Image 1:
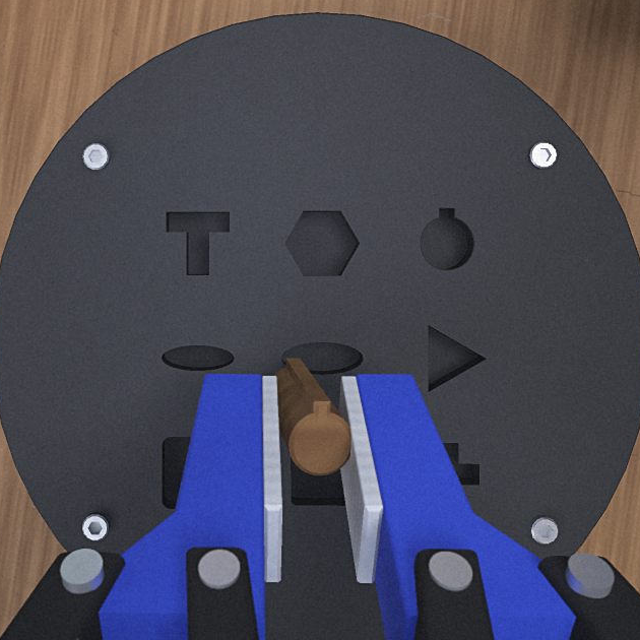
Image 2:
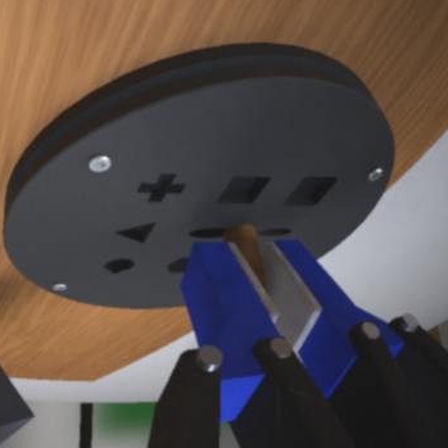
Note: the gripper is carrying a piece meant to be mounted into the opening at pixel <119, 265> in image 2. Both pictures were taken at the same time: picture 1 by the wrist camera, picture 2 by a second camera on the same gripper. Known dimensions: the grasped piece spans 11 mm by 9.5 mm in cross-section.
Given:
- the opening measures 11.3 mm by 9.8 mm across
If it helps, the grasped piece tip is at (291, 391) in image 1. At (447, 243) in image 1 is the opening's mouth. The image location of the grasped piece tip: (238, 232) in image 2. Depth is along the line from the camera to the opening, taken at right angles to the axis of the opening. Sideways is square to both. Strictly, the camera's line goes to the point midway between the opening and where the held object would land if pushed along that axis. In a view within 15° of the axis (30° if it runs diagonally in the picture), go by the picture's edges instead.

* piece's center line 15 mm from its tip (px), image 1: (307, 419)
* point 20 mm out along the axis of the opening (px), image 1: (483, 240)
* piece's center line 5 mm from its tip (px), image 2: (241, 247)
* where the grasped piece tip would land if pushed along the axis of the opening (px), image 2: (236, 223)
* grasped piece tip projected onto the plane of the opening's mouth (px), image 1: (291, 388)
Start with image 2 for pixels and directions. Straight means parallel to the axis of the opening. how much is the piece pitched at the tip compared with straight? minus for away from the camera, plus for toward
-8°
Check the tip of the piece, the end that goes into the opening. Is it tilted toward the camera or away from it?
Away from it
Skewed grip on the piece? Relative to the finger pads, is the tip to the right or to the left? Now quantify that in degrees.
7° right
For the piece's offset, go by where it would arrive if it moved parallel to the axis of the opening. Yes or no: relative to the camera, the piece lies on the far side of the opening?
No
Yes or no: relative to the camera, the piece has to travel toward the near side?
No
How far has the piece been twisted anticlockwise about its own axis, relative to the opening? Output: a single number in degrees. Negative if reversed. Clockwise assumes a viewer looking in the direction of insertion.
0
